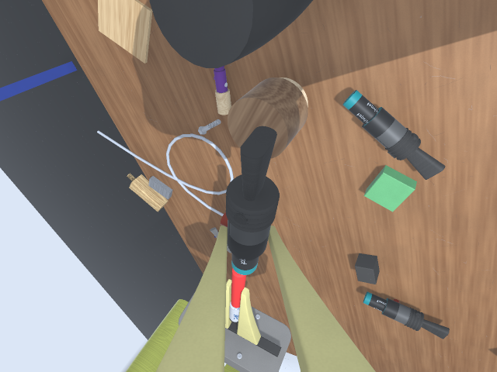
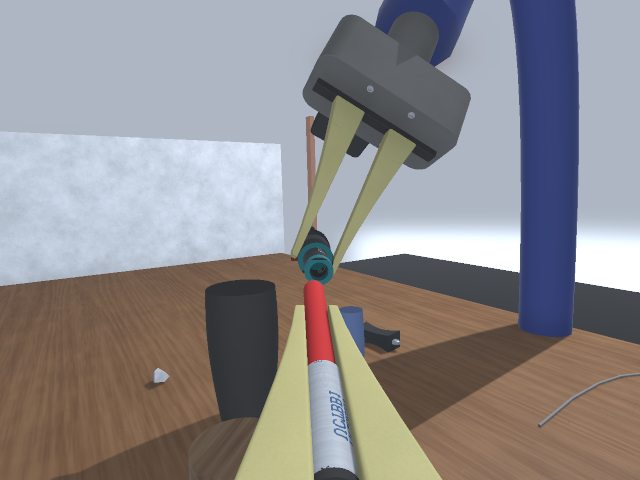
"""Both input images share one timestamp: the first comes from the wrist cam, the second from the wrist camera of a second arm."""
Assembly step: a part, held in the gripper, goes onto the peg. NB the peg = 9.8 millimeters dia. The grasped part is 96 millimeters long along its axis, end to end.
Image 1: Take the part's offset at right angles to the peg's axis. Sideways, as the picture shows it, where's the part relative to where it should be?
Too far right

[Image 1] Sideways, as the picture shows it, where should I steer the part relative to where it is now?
Further left

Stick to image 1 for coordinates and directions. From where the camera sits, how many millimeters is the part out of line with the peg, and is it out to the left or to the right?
3 mm, to the right

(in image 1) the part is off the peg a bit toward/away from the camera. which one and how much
toward, 3 mm

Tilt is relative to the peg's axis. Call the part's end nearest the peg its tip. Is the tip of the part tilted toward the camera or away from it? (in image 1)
toward
